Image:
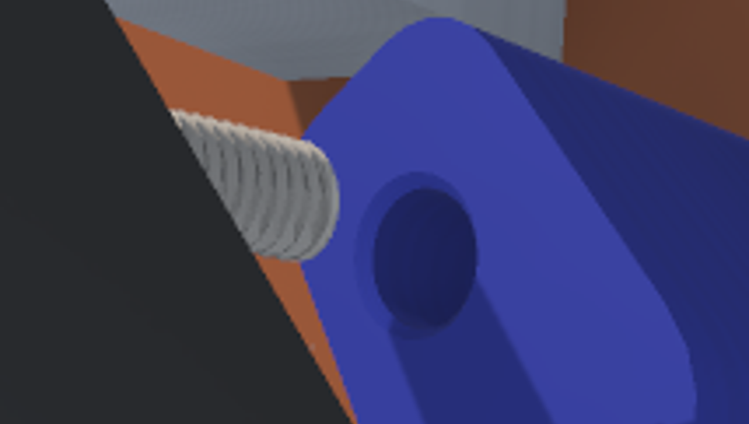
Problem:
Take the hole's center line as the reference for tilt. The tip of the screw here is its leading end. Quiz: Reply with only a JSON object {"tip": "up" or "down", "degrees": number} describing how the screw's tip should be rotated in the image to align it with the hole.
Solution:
{"tip": "down", "degrees": 5.3}

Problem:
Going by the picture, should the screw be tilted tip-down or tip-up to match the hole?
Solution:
tip-down

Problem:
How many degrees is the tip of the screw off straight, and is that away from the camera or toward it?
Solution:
3.6°, away from the camera

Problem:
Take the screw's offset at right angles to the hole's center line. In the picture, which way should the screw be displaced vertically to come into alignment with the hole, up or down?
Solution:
Down

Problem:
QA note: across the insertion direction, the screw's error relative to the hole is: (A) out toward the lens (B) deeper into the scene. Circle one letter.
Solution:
B
